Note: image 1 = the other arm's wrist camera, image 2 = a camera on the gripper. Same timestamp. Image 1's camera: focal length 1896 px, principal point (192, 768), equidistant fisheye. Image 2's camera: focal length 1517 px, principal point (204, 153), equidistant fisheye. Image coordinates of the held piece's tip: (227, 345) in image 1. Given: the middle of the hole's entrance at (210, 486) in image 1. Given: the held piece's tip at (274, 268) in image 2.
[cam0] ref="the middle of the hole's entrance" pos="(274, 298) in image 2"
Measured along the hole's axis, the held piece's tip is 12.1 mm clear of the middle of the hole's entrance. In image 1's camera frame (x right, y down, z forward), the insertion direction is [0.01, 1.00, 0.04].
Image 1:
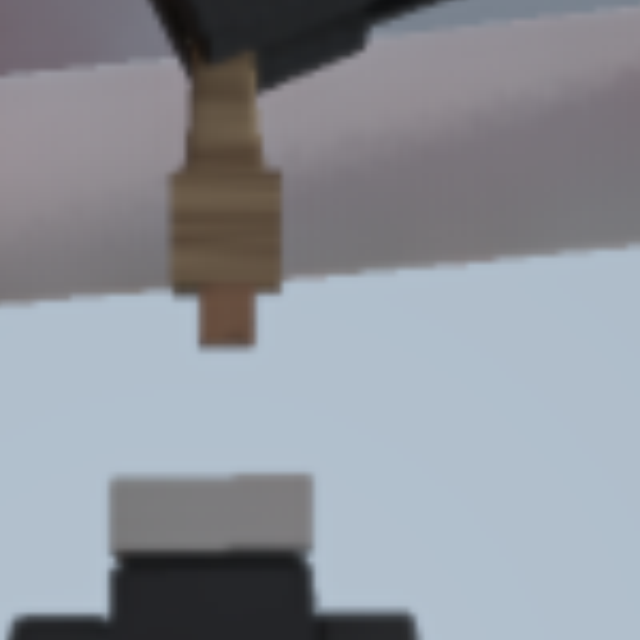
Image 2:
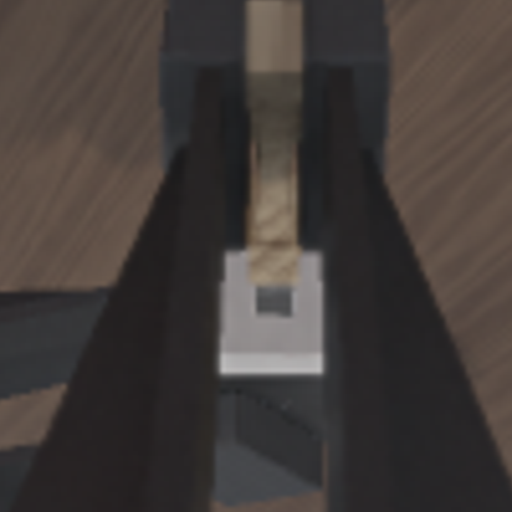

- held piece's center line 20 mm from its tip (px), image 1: (223, 121)
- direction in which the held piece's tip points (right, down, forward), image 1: [0.01, 1.00, 0.04]
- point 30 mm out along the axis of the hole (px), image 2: (276, 185)
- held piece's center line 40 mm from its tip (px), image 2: (275, 91)
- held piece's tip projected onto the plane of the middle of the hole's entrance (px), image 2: (273, 309)
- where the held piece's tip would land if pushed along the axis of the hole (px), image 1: (229, 485)

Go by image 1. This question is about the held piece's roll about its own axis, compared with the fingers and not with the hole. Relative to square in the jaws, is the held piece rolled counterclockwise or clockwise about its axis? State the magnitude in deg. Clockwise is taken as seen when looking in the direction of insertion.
Unclear from this view: probably between 28.0° clockwise and 6.0° counterclockwise. I'd look again from closer, or from another side.

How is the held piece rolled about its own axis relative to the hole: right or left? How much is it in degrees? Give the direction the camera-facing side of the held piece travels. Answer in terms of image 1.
Hard to tell from this view: probably between 26.0° left and 8.0° right. A closer look or another angle would help.

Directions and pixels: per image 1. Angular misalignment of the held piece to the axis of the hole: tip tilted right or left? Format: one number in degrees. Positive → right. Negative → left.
0.0

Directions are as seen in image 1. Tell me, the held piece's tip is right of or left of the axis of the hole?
right

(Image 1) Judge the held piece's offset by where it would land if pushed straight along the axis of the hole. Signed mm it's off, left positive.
-2 mm

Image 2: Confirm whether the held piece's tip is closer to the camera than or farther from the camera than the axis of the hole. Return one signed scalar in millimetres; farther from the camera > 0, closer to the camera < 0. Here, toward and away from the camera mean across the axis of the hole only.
-2
